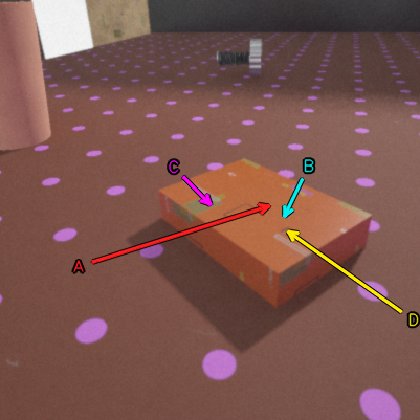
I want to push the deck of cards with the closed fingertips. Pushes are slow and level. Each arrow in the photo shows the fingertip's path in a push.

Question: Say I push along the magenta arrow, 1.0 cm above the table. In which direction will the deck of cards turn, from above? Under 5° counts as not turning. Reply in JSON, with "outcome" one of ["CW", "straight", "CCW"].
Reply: {"outcome": "CCW"}
